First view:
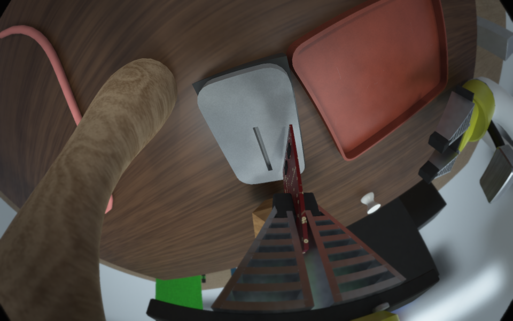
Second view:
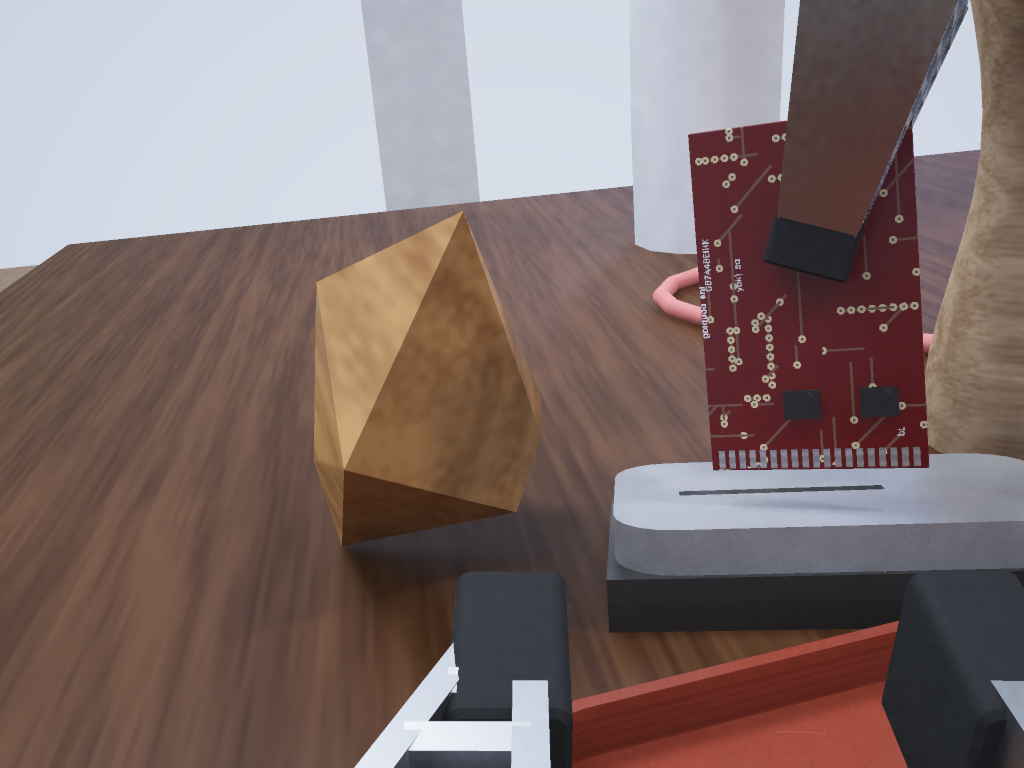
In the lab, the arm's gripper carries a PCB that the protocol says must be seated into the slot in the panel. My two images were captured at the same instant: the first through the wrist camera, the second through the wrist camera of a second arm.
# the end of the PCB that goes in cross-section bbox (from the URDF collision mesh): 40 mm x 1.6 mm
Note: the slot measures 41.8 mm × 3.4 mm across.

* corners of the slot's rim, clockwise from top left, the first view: (252, 127), (258, 126), (272, 170), (268, 170)
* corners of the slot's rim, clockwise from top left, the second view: (678, 491), (881, 484), (885, 489), (679, 495)
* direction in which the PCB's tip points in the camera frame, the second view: [0.10, 0.99, 0.12]

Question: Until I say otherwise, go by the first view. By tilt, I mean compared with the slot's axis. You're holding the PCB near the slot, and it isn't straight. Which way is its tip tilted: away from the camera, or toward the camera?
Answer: toward

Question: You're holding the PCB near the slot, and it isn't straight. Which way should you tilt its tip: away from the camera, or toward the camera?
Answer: away
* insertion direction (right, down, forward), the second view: [0.06, 0.99, 0.15]
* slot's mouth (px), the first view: (263, 151)
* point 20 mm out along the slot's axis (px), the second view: (777, 396)
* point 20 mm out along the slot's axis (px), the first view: (264, 173)
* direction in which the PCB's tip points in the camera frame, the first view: [0.04, -0.75, 0.66]
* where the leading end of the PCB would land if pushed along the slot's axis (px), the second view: (818, 510)
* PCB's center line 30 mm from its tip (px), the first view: (291, 190)
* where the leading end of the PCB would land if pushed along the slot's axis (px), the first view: (285, 141)
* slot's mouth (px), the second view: (779, 490)

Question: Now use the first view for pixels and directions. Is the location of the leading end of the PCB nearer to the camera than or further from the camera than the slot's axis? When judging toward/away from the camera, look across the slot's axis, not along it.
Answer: nearer

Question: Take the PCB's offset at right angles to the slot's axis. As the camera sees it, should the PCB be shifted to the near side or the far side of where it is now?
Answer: the far side
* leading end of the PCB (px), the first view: (286, 149)
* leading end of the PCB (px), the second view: (817, 468)

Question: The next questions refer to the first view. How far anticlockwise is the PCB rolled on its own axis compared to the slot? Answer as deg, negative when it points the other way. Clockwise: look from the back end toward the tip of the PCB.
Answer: -16

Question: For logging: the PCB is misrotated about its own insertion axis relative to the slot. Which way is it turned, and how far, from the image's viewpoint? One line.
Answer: clockwise 16 degrees

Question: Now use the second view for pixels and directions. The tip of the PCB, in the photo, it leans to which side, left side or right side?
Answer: right

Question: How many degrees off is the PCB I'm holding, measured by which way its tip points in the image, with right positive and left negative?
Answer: 2°
